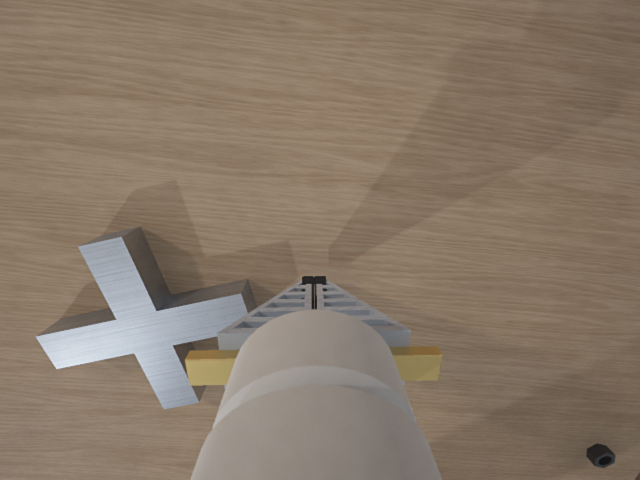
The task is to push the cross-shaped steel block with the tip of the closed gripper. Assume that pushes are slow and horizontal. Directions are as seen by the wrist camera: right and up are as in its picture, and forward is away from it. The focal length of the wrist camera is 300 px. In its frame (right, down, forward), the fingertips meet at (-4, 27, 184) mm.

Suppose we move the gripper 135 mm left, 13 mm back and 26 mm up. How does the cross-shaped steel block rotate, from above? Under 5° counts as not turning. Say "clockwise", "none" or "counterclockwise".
counterclockwise
